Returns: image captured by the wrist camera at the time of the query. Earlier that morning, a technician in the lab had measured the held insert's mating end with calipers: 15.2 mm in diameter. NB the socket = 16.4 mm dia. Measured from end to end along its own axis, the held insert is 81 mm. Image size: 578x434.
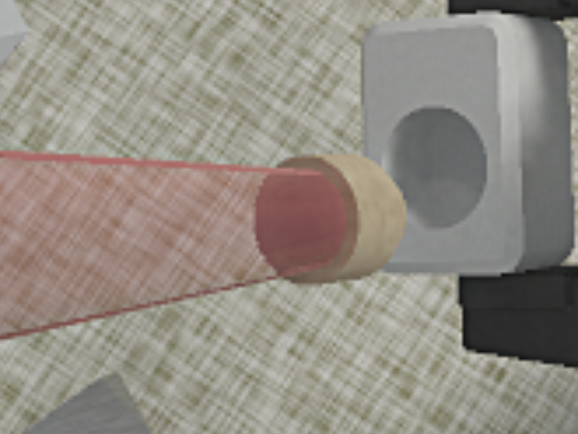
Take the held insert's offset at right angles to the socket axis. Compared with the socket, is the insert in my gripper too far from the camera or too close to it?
It's too close to the camera.

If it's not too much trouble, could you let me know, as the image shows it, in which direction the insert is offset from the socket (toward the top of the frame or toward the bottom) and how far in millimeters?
Toward the bottom of the frame, 5.6 mm
